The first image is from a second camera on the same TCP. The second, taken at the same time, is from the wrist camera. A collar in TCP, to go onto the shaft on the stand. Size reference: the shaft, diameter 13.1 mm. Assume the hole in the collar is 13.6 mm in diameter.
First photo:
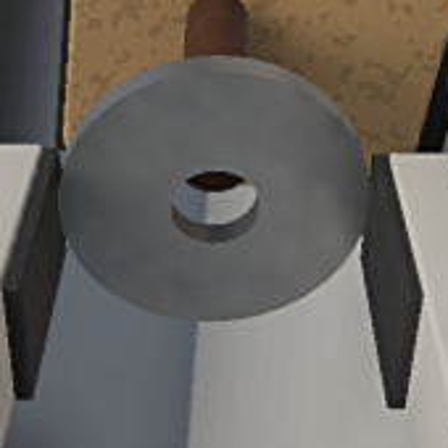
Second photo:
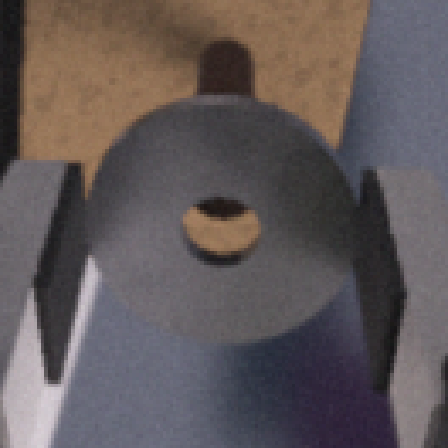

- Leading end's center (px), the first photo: x=213, y=189
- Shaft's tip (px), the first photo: x=214, y=158
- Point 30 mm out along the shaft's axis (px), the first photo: x=211, y=269
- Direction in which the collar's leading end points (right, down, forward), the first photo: [-0.03, -0.60, 0.80]
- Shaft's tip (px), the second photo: x=223, y=190
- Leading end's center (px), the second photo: x=222, y=219
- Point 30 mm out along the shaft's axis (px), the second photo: x=221, y=292
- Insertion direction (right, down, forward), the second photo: [0.02, -0.55, 0.83]
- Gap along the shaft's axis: 0.0095 m
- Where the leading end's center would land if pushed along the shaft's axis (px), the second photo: x=223, y=190
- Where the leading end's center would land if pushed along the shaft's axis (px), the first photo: x=214, y=158
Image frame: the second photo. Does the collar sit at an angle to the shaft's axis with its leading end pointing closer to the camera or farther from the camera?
Farther
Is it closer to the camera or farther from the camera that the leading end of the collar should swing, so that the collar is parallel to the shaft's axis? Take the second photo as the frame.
Closer
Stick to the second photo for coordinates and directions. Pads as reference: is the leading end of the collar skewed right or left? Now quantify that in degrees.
Hard to tell from this view: probably between 17° left and 13° right. A closer look or another angle would help.
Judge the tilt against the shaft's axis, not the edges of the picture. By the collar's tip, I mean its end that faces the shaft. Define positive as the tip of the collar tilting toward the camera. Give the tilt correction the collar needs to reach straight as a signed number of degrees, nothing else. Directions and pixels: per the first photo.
-4
